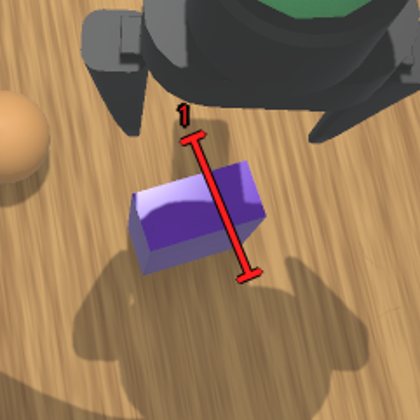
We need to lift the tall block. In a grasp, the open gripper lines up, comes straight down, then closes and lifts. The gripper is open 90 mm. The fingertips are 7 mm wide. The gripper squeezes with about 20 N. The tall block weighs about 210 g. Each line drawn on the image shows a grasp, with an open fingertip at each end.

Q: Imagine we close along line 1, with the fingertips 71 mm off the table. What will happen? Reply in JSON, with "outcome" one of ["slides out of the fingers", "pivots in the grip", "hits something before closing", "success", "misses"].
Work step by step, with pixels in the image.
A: Open fingertips: (192, 138) and (249, 275)
Way in: clear.
The fingers overlap it by 28 mm from their tips.
Width at the pads: 34 mm
Once gripped, the pads press on it head-on.
Weight: about 210 g
Center of mass: (190, 222), 17 mm horizontally from the middle of where it's gripped
The pads can hold that.
Answer: {"outcome": "success"}
